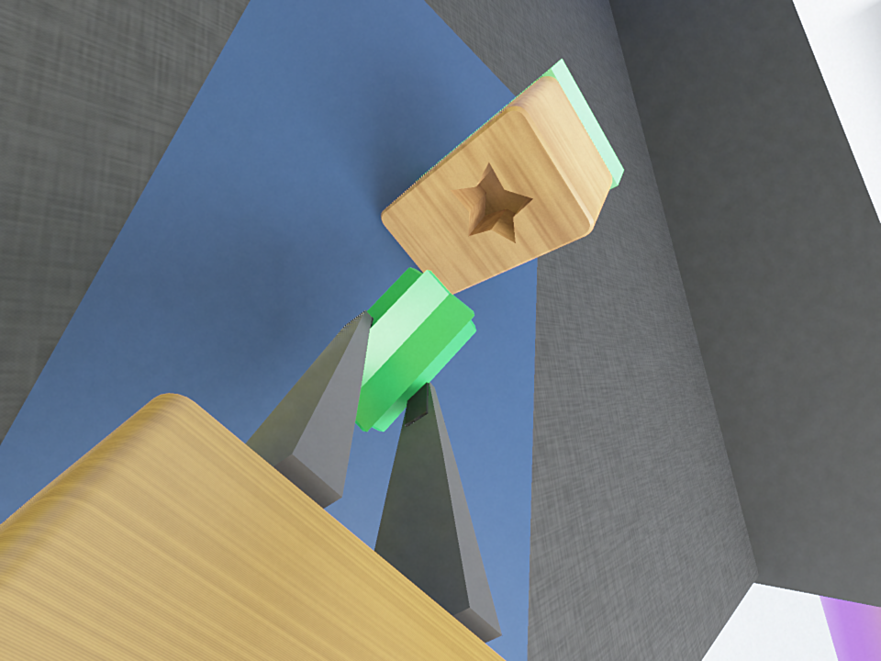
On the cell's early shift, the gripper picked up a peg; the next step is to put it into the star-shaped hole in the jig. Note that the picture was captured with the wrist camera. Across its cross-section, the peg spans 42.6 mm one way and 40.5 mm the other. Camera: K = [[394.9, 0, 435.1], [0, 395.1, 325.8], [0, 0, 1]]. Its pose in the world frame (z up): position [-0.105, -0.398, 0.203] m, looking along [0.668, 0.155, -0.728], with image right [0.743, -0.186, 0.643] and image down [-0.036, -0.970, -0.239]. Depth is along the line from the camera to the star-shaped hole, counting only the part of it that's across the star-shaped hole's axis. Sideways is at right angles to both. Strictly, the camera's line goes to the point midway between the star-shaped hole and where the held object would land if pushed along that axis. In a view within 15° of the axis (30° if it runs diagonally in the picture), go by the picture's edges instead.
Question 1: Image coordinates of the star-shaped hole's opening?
[490, 207]
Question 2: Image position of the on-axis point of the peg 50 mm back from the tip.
[368, 379]
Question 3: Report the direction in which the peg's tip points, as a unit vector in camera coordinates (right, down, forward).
[0.68, -0.73, 0.10]
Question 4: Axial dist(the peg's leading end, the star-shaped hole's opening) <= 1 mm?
no
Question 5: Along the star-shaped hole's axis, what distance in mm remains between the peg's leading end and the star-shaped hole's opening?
74.4 mm
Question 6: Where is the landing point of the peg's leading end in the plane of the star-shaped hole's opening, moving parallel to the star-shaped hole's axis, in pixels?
[504, 215]
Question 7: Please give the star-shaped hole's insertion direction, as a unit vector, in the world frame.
[0.77, 0.64, 0.00]
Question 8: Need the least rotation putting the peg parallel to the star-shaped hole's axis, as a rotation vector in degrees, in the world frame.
[-21, 25, -5]
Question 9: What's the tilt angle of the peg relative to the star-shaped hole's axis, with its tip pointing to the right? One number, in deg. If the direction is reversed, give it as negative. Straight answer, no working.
+6.1
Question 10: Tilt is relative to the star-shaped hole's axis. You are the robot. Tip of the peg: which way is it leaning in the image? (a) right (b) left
a
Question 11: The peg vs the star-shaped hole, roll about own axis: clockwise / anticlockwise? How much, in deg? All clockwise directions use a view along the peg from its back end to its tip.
clockwise, 1.2°
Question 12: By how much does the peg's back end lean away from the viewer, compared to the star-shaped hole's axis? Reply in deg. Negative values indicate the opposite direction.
+32.2
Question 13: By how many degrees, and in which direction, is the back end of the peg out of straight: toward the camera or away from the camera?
32.2°, away from the camera
